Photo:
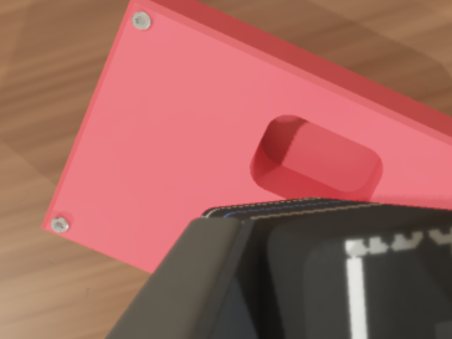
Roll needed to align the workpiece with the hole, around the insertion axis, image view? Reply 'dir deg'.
cw 26
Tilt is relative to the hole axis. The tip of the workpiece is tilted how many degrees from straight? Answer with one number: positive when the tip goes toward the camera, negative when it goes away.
-30°
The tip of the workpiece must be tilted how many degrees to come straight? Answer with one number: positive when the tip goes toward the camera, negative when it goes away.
+30°
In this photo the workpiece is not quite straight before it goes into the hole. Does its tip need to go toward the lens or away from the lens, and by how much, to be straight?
Toward the lens, 30°
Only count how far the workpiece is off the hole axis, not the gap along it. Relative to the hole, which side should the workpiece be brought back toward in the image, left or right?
Right
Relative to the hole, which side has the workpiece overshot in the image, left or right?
Left
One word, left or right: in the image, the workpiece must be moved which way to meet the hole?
right
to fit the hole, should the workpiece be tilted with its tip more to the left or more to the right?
right
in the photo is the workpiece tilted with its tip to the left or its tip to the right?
left
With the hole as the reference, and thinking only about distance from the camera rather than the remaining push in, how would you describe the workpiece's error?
Closer to the camera than the target
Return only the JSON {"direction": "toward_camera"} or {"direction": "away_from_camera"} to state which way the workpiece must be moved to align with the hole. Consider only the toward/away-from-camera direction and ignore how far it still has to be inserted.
{"direction": "away_from_camera"}
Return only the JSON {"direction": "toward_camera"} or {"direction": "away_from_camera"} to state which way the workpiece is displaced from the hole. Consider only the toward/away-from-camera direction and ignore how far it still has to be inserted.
{"direction": "toward_camera"}
